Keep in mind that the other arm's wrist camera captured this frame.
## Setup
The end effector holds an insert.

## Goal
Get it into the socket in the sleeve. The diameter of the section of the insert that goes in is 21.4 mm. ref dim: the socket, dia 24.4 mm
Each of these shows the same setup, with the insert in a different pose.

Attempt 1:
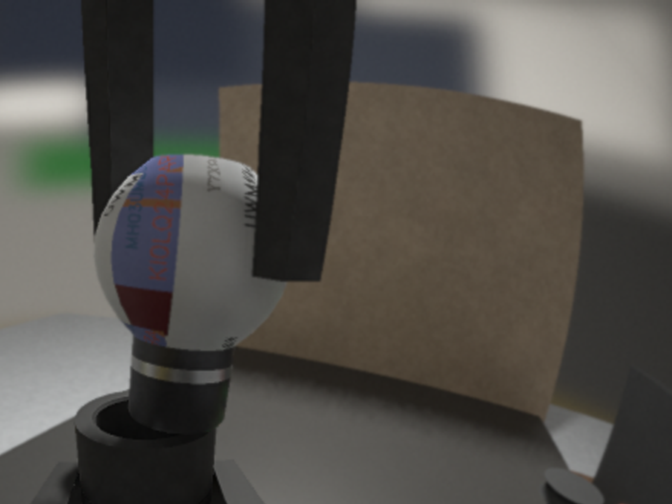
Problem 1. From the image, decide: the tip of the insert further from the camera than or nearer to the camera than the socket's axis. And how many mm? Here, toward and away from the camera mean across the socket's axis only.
Nearer, 7.9 mm
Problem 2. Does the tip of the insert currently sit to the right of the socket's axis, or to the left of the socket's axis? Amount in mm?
Right, 7.0 mm
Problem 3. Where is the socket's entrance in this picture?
(145, 414)

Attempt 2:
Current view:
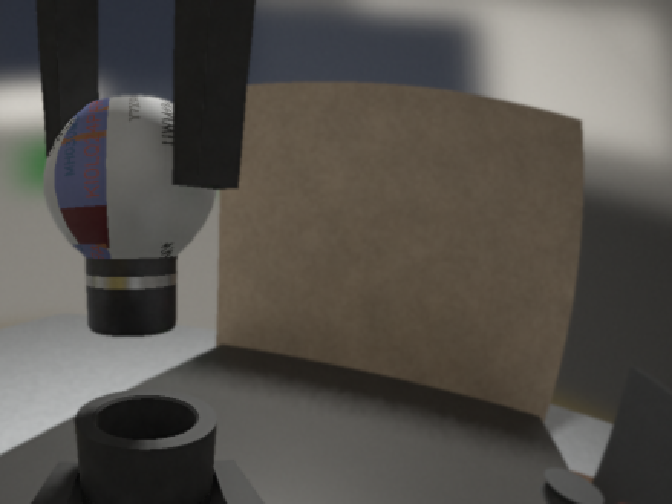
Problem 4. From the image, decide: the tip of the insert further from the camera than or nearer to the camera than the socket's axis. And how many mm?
Further, 8.3 mm
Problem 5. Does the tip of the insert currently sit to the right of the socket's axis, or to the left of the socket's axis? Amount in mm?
Left, 3.0 mm
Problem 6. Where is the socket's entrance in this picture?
(145, 414)

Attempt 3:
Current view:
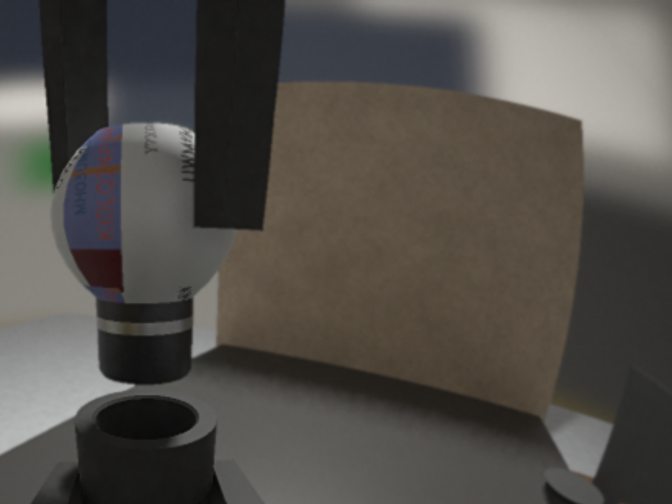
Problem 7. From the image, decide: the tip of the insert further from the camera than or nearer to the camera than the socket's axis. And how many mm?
0.0 mm
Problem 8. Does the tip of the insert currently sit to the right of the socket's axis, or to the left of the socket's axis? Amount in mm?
0.0 mm
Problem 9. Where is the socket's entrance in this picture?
(145, 414)

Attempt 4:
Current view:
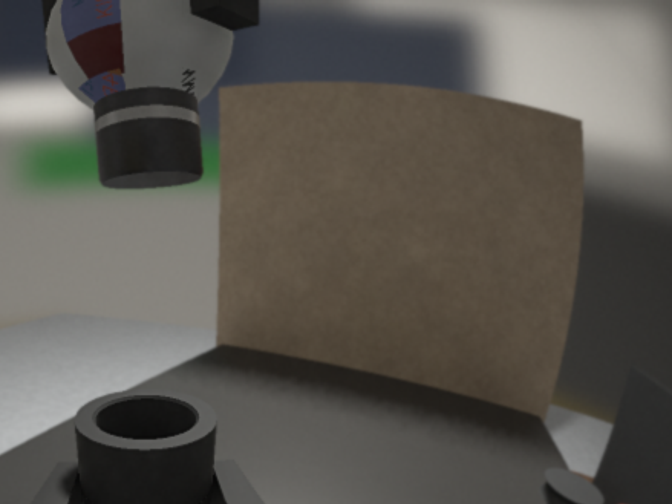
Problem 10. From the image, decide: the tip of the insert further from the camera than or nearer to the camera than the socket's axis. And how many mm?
Nearer, 1.8 mm
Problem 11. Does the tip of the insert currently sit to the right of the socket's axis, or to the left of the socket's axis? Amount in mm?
Right, 1.5 mm
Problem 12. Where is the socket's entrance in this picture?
(145, 414)

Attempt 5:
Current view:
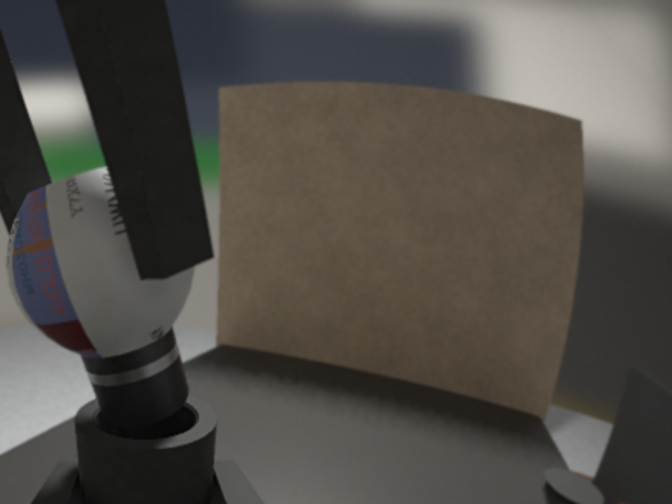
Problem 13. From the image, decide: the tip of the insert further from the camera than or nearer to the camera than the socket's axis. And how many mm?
Nearer, 0.4 mm
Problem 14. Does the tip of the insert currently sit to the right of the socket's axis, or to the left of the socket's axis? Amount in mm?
Right, 0.1 mm
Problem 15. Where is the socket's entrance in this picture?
(145, 414)

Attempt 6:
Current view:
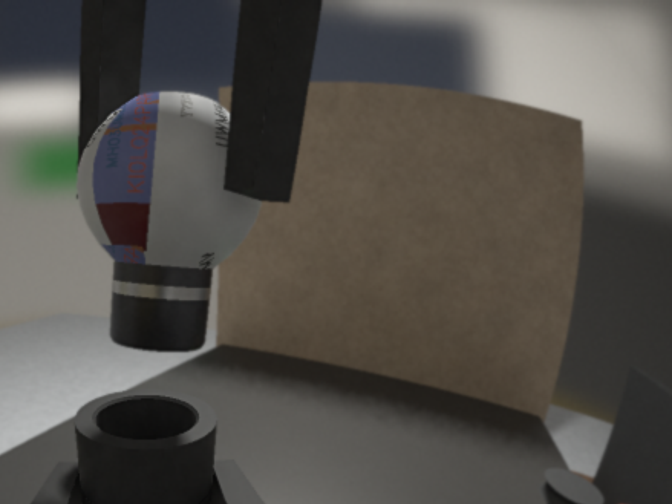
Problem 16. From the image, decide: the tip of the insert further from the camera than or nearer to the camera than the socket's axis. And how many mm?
Nearer, 0.9 mm
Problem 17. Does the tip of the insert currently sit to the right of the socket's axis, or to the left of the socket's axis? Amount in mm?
Right, 2.7 mm
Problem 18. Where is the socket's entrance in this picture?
(145, 414)

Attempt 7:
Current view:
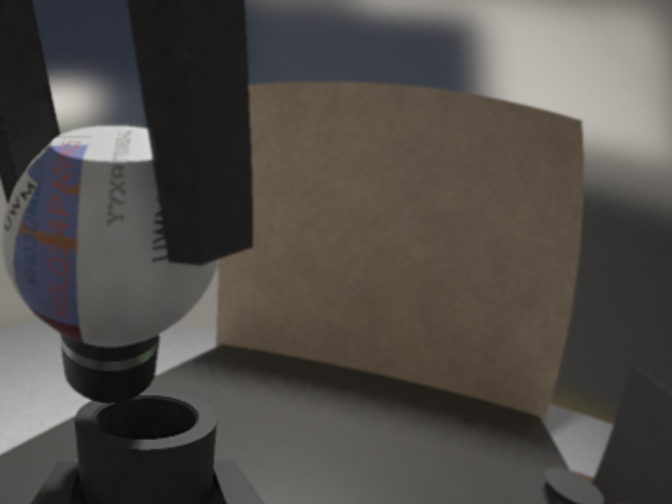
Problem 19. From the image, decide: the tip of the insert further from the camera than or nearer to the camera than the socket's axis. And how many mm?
Further, 1.1 mm
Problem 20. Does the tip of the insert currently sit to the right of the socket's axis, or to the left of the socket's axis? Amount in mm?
Left, 8.2 mm
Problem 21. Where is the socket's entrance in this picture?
(145, 414)
